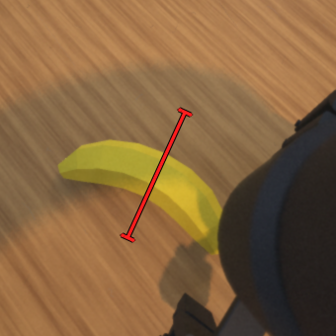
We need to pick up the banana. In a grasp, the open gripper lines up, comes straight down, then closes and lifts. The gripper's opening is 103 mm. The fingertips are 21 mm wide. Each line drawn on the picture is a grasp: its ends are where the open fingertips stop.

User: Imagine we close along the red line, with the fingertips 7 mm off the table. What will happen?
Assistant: It's held firmly, and lifts cleanly.
